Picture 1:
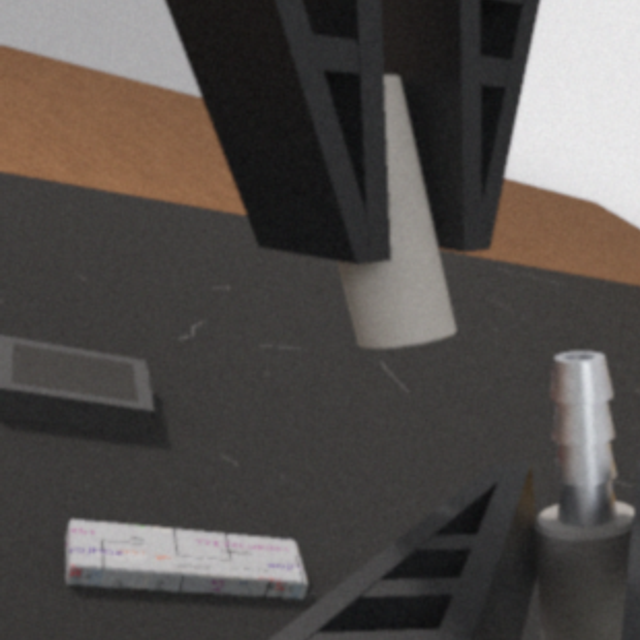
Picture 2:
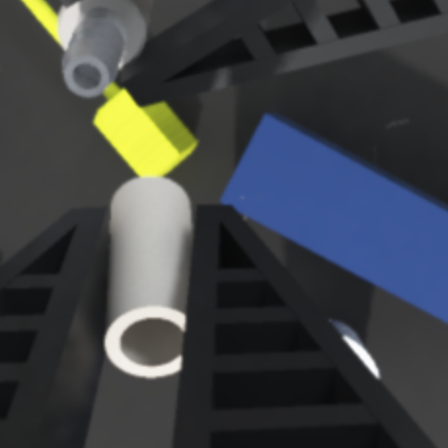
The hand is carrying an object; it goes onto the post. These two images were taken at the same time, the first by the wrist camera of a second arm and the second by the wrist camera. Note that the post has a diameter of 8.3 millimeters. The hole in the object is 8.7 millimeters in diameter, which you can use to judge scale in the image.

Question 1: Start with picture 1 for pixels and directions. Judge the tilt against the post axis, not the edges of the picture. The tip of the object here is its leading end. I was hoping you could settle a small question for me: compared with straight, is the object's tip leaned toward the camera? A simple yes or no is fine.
Yes
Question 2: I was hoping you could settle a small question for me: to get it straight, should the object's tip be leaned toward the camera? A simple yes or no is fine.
No
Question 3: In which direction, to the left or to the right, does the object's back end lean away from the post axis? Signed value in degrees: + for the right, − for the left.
-7
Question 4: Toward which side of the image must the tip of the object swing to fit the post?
Left
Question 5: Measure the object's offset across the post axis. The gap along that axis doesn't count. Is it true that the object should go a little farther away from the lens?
No
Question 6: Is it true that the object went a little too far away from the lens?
Yes
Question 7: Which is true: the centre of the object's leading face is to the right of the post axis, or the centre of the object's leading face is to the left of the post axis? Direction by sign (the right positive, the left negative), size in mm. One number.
-21.3
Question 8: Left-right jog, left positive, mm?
-21.3 mm
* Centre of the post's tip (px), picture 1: (579, 357)
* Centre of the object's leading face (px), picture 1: (408, 339)
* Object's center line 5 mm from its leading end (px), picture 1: (399, 302)
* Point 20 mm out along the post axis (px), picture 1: (571, 200)
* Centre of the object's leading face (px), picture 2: (150, 207)
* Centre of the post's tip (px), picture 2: (86, 76)
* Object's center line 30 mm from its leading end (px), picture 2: (152, 331)
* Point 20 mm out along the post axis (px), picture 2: (70, 127)
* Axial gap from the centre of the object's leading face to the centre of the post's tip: 1.5 mm
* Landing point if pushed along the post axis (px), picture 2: (151, 203)
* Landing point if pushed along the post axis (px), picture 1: (409, 350)
